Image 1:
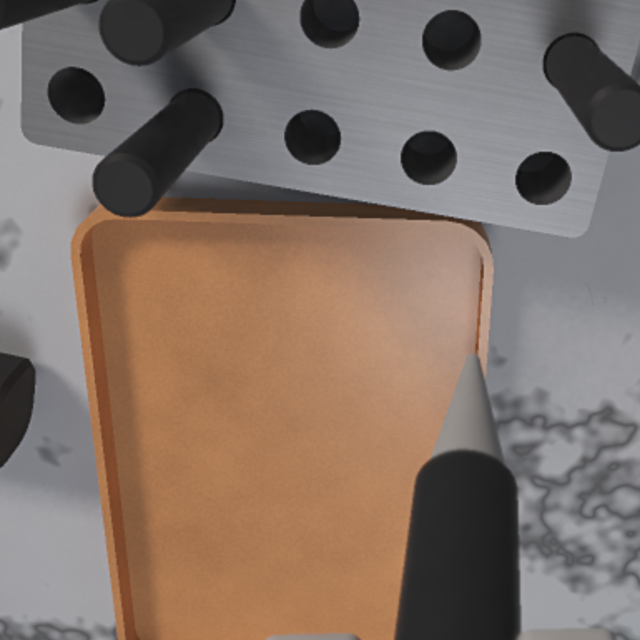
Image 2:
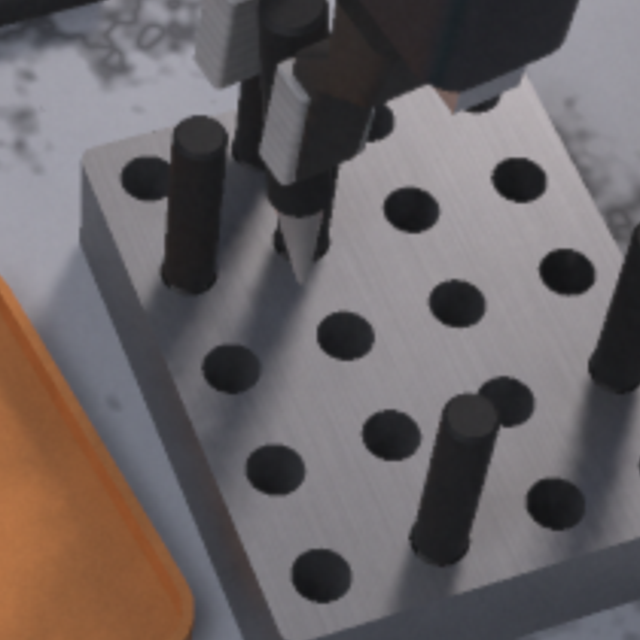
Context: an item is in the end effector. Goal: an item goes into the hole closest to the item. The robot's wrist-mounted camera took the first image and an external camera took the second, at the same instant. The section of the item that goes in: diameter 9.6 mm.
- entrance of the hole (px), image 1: (428,158)
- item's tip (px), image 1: (472,359)
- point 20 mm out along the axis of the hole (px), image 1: (429,186)
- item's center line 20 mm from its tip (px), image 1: (467,454)
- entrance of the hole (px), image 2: (275,469)
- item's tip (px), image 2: (302,279)
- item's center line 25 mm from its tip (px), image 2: (299,195)
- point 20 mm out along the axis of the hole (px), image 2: (282,420)
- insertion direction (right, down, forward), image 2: [-0.05, 0.52, 0.85]
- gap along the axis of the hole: 82 mm
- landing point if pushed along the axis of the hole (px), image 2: (270,499)
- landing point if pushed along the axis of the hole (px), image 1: (453,178)
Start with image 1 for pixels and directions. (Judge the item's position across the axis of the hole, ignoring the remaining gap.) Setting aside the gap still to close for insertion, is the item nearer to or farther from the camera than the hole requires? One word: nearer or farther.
farther
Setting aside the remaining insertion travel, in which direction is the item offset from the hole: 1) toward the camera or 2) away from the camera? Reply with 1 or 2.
2
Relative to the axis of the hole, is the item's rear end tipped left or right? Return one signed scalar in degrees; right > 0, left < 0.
-4.9
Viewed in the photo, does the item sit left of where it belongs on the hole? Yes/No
No
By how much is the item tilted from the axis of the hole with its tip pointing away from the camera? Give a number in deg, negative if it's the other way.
-3.4
